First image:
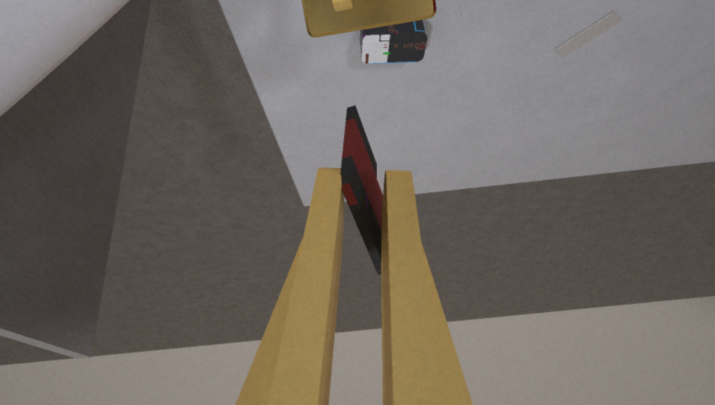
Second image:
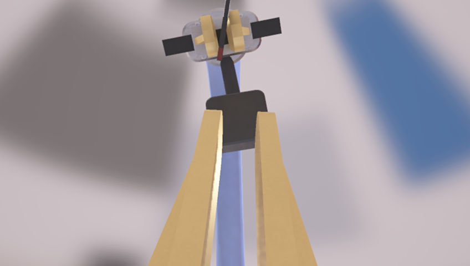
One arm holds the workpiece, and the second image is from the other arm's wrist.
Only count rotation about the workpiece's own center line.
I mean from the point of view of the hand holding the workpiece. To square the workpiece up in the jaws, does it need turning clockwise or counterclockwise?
clockwise
